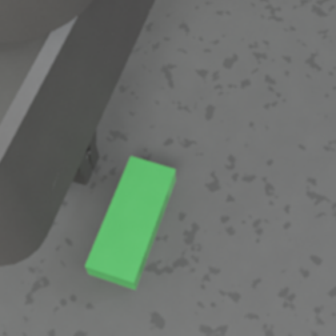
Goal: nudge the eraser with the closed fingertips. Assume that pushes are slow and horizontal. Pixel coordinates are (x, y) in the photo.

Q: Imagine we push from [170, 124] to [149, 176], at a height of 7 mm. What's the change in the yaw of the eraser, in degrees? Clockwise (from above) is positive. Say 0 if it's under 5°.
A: 0
